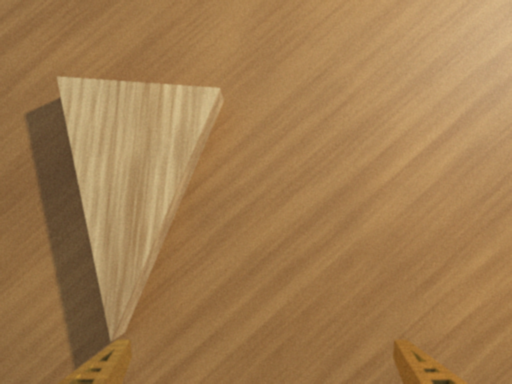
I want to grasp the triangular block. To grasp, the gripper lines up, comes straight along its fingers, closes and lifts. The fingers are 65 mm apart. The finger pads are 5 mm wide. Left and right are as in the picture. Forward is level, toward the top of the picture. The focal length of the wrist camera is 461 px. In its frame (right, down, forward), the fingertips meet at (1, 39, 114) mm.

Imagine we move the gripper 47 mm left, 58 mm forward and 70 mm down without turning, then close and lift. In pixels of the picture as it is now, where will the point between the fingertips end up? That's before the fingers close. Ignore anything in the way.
(146, 163)

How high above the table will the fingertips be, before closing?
7 mm

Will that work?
Yes

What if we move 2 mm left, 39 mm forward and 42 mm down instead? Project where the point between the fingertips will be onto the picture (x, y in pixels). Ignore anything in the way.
(255, 204)

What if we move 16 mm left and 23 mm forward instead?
(199, 256)

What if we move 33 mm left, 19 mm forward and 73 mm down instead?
(180, 259)
